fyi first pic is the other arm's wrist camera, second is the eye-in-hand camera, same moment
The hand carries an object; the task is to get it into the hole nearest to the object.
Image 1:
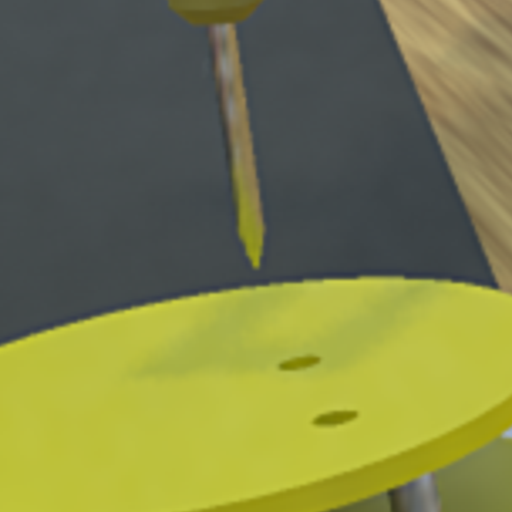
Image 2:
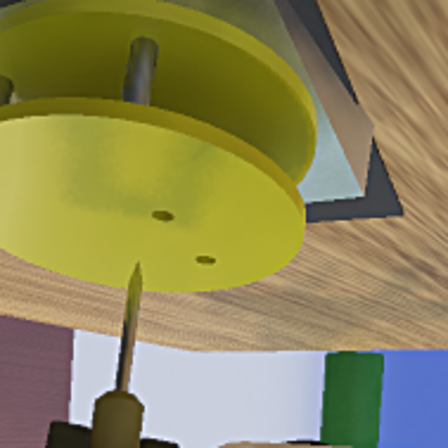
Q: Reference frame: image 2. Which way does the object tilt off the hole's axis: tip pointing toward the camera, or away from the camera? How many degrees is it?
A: away, 1°

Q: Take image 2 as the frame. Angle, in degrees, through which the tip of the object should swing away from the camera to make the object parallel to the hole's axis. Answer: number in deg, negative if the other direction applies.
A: -1

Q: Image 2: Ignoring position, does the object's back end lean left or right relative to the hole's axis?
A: right

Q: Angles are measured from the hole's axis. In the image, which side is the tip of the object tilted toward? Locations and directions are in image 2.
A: Left
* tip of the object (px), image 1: (256, 267)
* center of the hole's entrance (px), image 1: (299, 363)
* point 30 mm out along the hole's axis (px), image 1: (249, 100)
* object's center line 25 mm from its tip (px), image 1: (223, 44)
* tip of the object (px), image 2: (138, 262)
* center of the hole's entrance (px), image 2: (162, 215)
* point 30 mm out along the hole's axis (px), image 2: (138, 355)
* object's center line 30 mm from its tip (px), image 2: (119, 406)
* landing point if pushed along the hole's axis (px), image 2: (147, 211)
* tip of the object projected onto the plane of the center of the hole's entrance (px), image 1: (275, 362)
